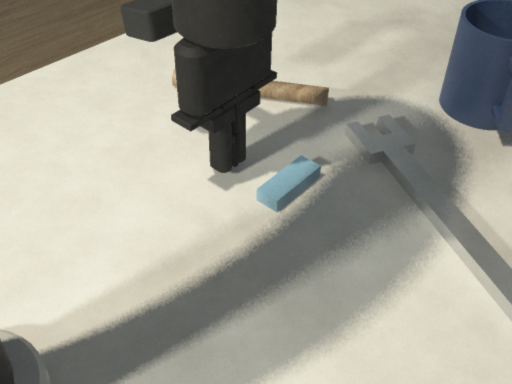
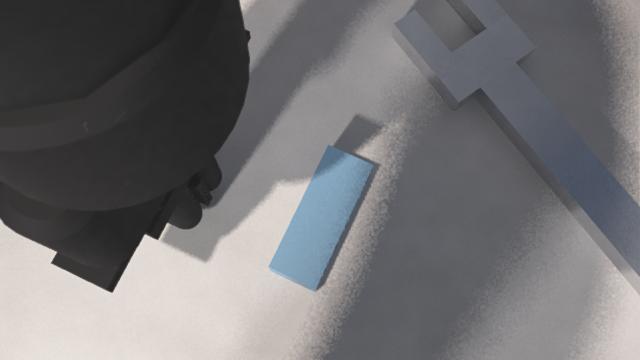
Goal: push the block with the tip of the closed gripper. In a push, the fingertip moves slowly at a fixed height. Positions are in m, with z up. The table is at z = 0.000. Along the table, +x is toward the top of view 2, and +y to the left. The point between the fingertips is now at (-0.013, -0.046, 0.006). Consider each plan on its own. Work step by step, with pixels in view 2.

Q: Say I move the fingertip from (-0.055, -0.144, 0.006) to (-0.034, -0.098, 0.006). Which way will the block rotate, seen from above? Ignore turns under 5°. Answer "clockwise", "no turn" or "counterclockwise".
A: Center of mass: (321, 218)
Path: (436, 297) to (318, 242)
Looking along the push, its line passes 0.010 m left of the center of mass.
Pushing on the left turns it clockwise.
Answer: clockwise

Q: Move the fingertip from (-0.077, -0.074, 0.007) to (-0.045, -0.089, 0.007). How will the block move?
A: Center of mass: (321, 218)
Path: (255, 355) to (295, 272)
The line of the push goes through the center of mass.
That leaves almost no lever to turn it.
Answer: It slides along with almost no turn.

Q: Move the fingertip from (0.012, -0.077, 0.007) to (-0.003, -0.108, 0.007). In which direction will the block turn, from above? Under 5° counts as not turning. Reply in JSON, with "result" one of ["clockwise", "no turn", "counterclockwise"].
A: Center of mass: (321, 218)
Path: (268, 133) to (344, 167)
Looking along the push, its line passes 0.023 m left of the center of mass.
Pushing on the left turns it clockwise.
Answer: {"result": "clockwise"}

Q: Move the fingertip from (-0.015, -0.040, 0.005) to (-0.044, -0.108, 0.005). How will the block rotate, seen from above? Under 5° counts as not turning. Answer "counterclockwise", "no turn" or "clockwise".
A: Center of mass: (321, 218)
Path: (175, 197) to (345, 268)
Looking along the push, its line passes 0.015 m right of the center of mass.
Pushing on the right turns it counterclockwise.
Answer: counterclockwise

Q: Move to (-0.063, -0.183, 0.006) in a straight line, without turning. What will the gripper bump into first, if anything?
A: Path of the gripper's tip: (189, 192) to (539, 318)
Height above the table: 0.006 m to 0.006 m
After 0.034 m, a finger hits the block at (291, 226).
Answer: The block
